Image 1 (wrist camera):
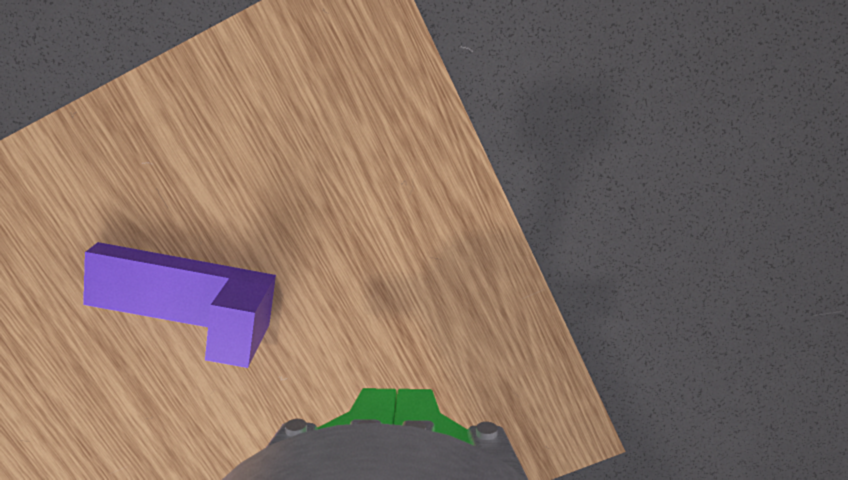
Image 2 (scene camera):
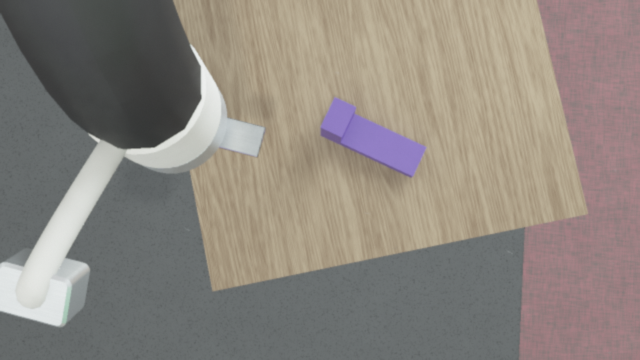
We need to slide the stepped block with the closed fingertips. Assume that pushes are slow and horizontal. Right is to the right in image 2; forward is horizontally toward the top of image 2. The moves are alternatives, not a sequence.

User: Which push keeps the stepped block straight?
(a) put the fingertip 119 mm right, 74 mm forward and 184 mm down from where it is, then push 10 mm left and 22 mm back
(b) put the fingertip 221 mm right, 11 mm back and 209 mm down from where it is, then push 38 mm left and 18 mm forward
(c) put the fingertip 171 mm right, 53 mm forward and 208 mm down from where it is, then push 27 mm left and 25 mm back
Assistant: (b)

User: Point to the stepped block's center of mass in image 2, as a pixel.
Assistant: (361, 134)
